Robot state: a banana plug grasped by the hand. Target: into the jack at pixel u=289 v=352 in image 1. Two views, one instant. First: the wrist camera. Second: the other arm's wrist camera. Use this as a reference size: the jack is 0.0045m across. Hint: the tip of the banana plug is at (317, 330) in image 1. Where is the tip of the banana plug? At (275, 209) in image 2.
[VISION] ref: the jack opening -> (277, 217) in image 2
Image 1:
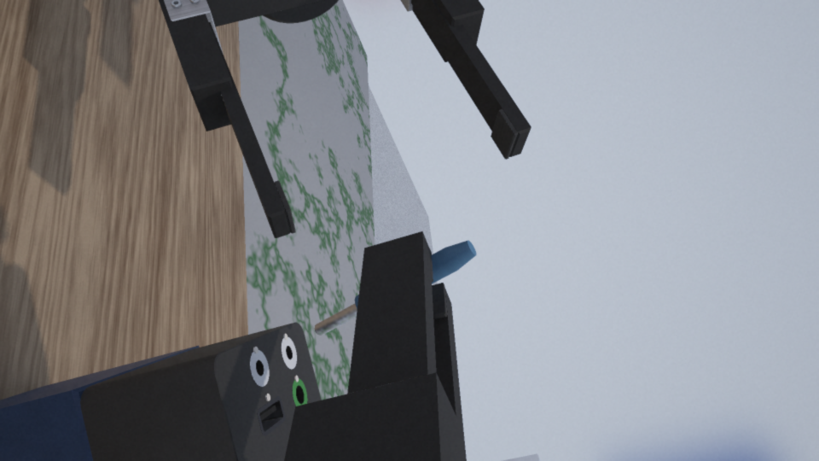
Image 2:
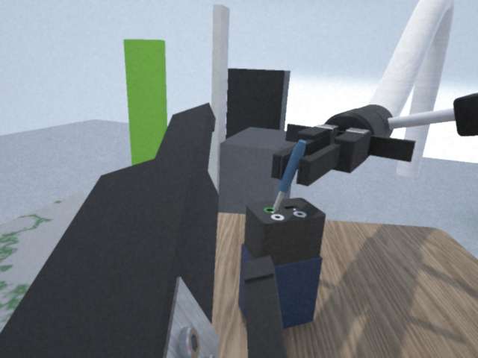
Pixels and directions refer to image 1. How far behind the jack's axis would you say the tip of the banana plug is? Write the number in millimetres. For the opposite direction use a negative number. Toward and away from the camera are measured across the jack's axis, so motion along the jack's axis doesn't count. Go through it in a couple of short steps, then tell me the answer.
Image 1: tip at (317, 330), jack at (289, 352)
Image 2: tip at (275, 209), jack at (277, 217)
Let g be the gap along the axis, d the offset away from image 1's camera, and s the offset downward in image 1
s ≈ -4.5 mm
In image 1 it looks 9.9 mm out along the axis: 0.91 g + 0.43 d + 0.01 s = 9.9
In image 2 it looks -2.4 mm across the axis (right is positive): -0.91 d - 0.42 s = -2.4
Solving: g = 8.7 mm, d = 4.7 mm
=> 4.7
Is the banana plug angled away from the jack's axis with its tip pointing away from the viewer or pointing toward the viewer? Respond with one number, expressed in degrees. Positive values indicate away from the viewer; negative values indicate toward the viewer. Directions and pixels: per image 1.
11
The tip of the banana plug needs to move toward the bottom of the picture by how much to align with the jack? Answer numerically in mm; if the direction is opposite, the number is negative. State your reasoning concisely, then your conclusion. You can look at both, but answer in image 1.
Tip at (317, 330), jack at (289, 352)
Gap along the axis ≈ 8.8 mm
Pushed straight in, it lands at (292, 337)
Its miss has a component of 14.4 px toward the top of the picture
Scale that way ≈ 3.2 px/mm
Offset = 14.4 / 3.2 = 4.5 mm
=> 4.5
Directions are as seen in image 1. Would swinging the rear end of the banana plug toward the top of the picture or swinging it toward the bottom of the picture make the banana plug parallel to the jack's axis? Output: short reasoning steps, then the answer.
Tip at (317, 330)
50 mm back along its center line: (450, 259)
If it were straight, that would be at (469, 291)
The difference has a component of 34.4 px toward the top of the picture
At about 3.4 px/mm, that's 34.4 / 3.4 = 10.1 mm
Its rear end leans asin(10.1 / 50) = 12° that way, so its tip points toward the bottom of the picture
=> down
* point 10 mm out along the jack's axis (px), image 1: (318, 345)
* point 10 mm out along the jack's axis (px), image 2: (278, 205)
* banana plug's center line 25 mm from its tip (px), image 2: (286, 181)
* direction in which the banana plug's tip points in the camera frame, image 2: [-0.26, 0.85, 0.45]
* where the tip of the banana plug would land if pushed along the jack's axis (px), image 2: (274, 220)
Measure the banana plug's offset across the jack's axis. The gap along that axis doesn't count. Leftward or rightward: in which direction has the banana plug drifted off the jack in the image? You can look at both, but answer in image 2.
Leftward
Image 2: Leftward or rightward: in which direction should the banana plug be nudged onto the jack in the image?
Rightward
